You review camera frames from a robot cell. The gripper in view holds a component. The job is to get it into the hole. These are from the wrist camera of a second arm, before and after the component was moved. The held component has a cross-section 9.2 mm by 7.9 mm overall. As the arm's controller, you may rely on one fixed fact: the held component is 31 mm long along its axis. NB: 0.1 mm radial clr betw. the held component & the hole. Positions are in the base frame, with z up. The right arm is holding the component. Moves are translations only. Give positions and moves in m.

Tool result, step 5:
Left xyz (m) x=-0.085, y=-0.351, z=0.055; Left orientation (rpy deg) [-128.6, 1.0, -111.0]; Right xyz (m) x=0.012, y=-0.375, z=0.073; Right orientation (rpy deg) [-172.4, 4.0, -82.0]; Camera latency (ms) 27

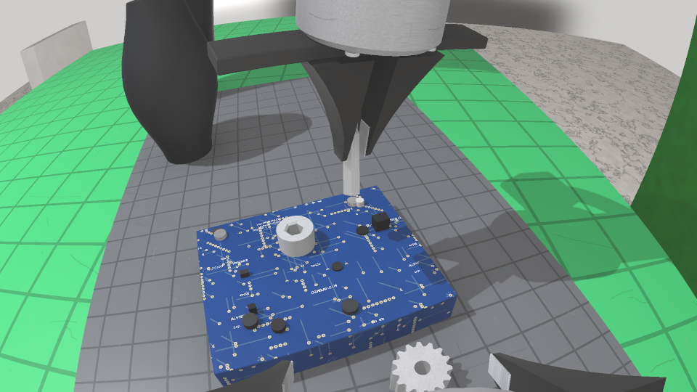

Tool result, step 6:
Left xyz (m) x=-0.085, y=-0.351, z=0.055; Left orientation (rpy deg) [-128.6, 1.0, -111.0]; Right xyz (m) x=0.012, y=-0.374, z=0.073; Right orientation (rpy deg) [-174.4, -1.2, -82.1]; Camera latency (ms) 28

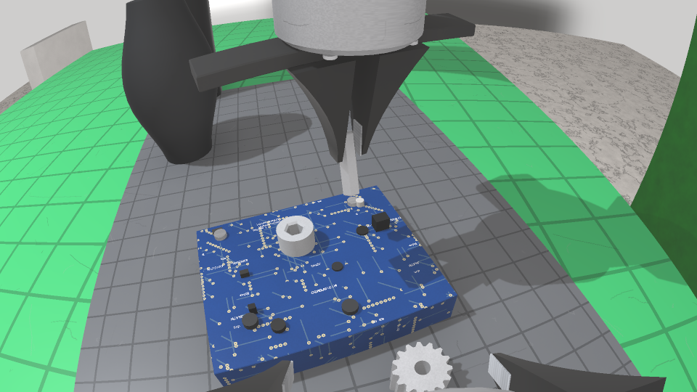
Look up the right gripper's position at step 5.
x=0.012, y=-0.375, z=0.073
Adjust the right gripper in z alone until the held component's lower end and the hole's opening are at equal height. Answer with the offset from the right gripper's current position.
x=0.000, y=0.000, z=-0.021
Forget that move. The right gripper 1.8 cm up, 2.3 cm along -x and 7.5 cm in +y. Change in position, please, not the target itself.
x=-0.023, y=0.075, z=0.018
